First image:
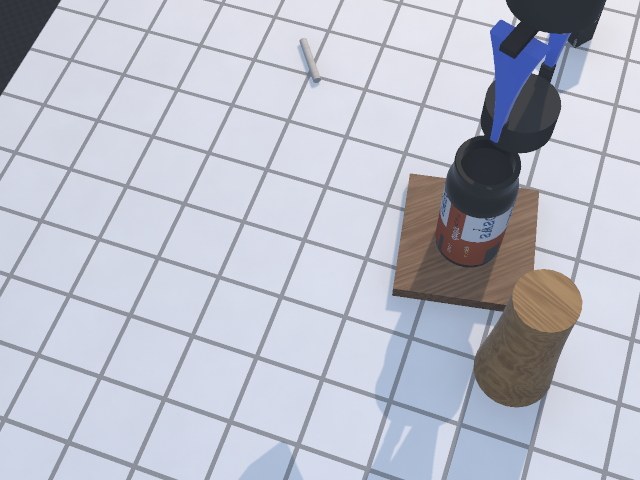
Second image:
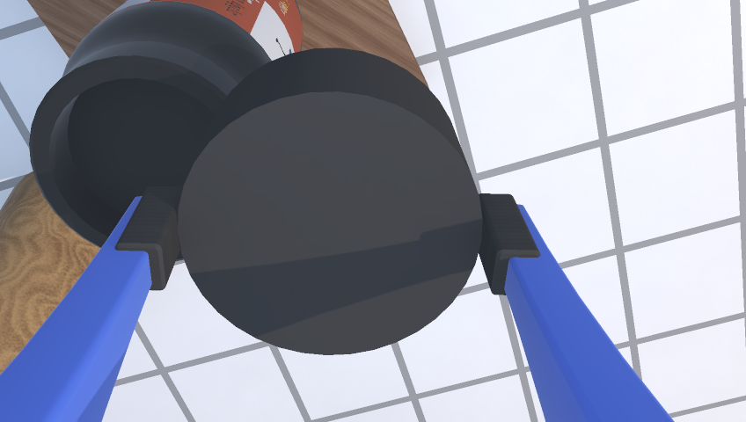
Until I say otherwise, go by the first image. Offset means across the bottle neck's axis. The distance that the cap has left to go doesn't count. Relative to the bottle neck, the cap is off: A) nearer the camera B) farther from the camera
B
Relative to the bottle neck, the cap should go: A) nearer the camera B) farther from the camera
A
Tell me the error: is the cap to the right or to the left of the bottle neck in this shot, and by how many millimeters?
To the right, 11.6 millimeters
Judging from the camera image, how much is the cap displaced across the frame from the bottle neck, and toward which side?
11.6 mm toward the right
